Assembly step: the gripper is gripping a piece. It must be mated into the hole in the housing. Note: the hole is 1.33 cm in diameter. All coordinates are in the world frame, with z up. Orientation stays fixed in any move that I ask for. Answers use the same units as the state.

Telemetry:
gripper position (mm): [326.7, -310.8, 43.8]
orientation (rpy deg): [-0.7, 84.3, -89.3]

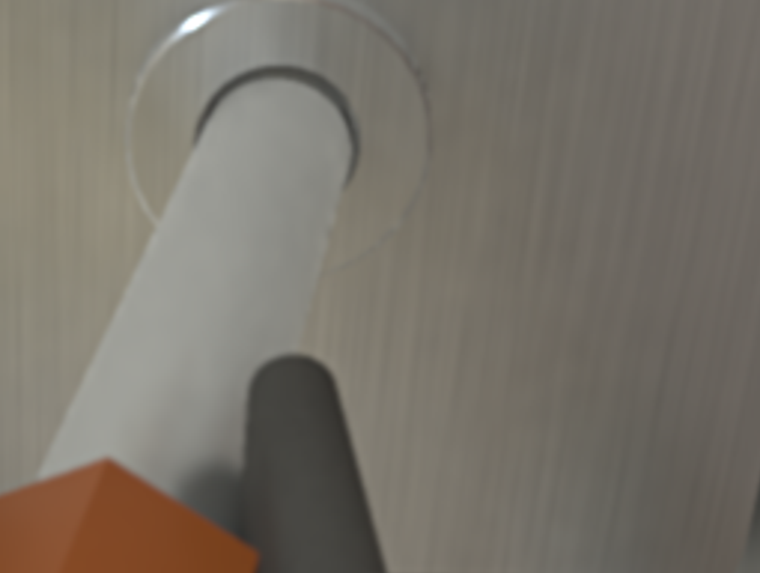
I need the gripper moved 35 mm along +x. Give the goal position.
[361.7, -310.8, 43.8]
